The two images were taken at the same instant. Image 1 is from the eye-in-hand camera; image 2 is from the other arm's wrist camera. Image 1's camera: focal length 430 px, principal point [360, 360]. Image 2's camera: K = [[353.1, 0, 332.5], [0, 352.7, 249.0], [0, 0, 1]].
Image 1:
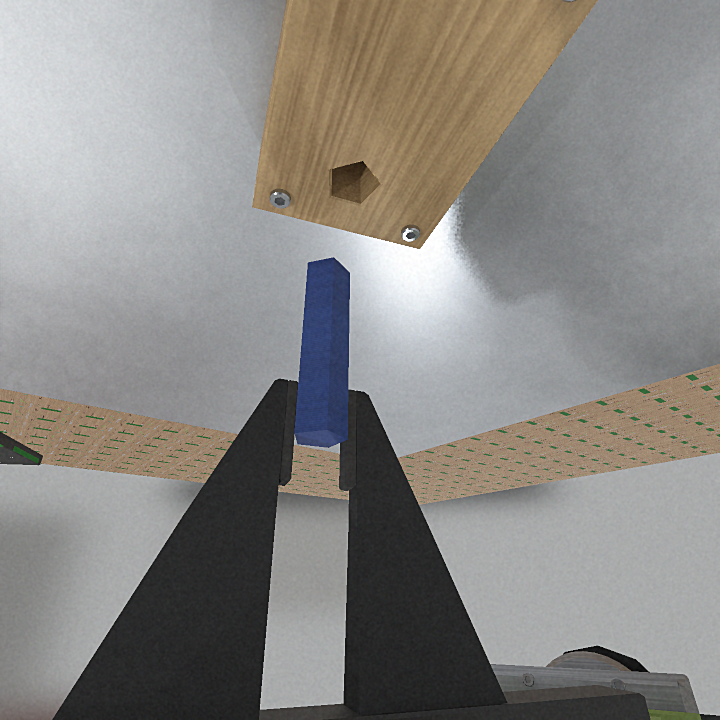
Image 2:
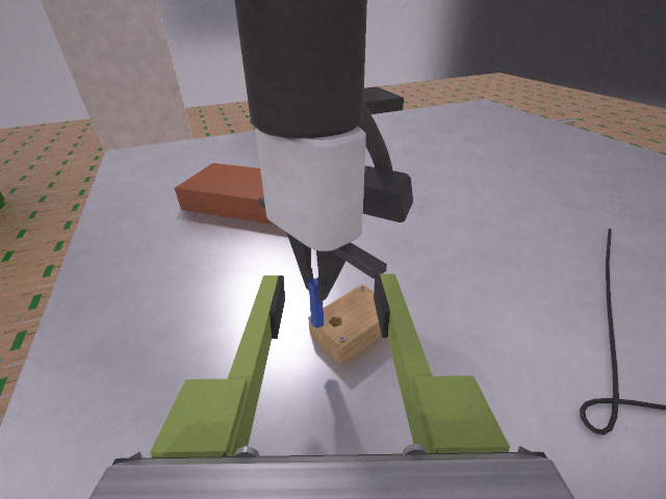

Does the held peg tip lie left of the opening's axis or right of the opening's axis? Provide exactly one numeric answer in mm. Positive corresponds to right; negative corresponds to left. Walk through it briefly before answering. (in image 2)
Tip at [318, 323], opening at [335, 321]
Gap along the axis ≈ 10.4 mm
Pushed straight in, it lands at [318, 332]
Its miss has a component of 17.6 px left
Scale that way ≈ 1.23 px/mm
Offset = 17.6 / 1.23 = 14.3 mm
Final answer: -14.3
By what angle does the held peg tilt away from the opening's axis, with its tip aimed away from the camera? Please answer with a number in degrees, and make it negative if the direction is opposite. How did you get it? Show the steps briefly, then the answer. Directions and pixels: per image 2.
If it were straight, the held peg would be seen about 42° from end-on
It's seen about 45° from end-on
Its back end leans 45 - 42 = 3° away from the camera, so its tip points toward the camera
Final answer: -3
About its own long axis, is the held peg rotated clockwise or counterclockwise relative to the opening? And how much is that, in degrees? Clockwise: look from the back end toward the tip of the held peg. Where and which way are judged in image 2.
0 degrees
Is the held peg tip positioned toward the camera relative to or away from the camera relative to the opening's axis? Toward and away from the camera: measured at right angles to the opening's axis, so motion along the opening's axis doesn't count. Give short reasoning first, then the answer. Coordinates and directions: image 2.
Image 2: tip at [318, 323], opening at [335, 321]
Image 1: tip at [327, 272], opening at [353, 184]
Let g be the gap along the axis, d the offset away from image 2's camera, and s the offset to the right in image 2
s ≈ -14.3 mm
In image 2 it looks -1.0 mm out along the axis: 0.68 g + 0.74 d + 0.03 s = -1.0
In image 1 it looks 19.3 mm out along the axis: 0.65 g - 0.63 d - 0.41 s = 19.3
Solving: g = 10.5 mm, d = -10.5 mm
Final answer: Toward
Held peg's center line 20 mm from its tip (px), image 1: [323, 343]
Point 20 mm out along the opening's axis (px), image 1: [353, 257]
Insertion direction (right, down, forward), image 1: [-0.01, -0.89, 0.45]
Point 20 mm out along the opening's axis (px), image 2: [335, 304]
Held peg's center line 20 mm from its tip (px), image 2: [317, 304]
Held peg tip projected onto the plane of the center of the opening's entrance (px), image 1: [328, 238]
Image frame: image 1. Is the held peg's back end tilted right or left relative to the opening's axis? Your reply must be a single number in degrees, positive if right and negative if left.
-1
